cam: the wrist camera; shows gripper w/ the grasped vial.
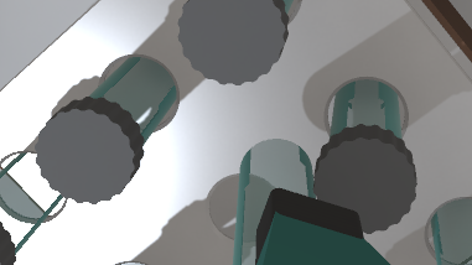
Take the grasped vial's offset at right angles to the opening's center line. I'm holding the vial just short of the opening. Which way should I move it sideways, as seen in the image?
Left.
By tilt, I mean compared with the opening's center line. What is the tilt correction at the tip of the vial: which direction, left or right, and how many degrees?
Right, 6°
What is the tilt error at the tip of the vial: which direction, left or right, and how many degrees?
Left, 6°
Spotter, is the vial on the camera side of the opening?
Yes
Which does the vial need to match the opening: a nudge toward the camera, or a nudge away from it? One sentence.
It needs a nudge away from the camera.
